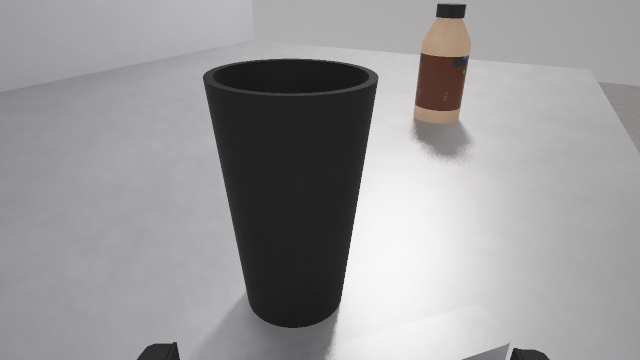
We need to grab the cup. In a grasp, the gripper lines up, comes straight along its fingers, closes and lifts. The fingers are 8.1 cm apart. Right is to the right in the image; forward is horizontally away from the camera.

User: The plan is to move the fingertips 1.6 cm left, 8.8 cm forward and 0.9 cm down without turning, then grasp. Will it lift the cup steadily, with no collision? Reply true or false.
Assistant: true

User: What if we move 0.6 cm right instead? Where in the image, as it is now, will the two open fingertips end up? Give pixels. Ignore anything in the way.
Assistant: (205, 350) and (537, 355)
